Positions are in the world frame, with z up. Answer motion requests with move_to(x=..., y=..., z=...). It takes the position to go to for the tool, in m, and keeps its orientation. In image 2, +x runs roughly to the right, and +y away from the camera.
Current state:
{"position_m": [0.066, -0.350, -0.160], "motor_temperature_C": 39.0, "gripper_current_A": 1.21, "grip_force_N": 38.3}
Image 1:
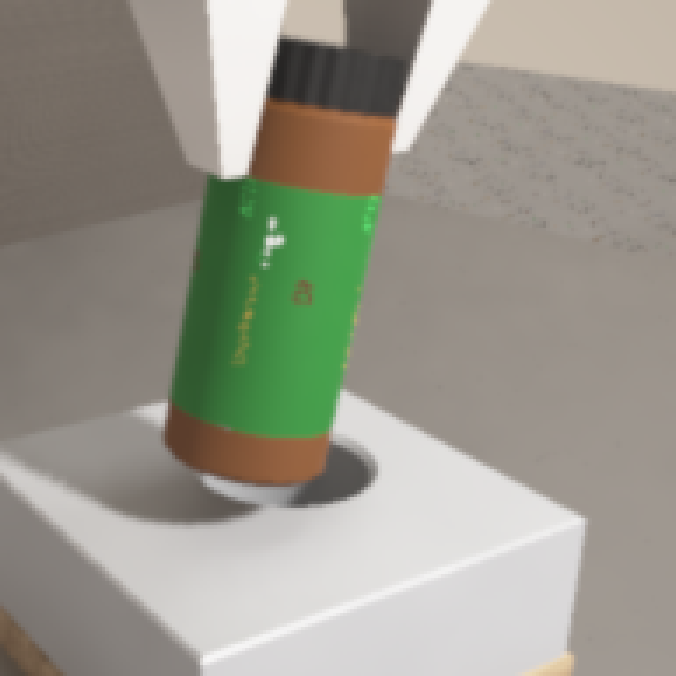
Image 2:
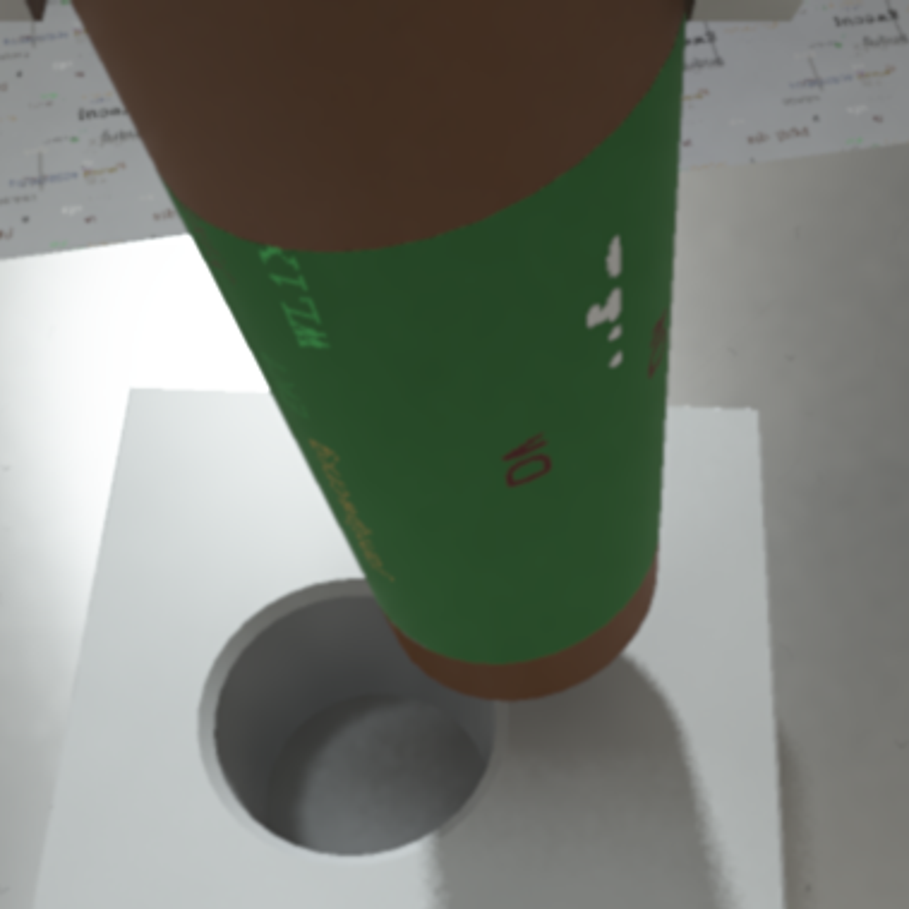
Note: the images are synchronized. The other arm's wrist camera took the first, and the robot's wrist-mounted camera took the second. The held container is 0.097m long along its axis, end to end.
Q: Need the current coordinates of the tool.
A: [0.066, -0.350, -0.160]

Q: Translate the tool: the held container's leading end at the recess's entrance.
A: move_to(x=0.041, y=-0.365, z=-0.174)
